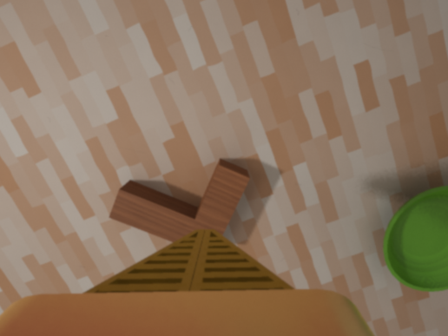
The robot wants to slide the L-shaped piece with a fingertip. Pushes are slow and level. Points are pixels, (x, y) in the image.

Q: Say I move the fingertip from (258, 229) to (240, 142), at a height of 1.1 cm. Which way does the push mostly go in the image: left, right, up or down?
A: up

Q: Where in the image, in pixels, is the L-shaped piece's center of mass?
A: (188, 209)

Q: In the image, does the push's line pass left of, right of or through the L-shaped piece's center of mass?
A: Right of it

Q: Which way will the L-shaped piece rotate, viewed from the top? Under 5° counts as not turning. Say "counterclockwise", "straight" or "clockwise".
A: counterclockwise
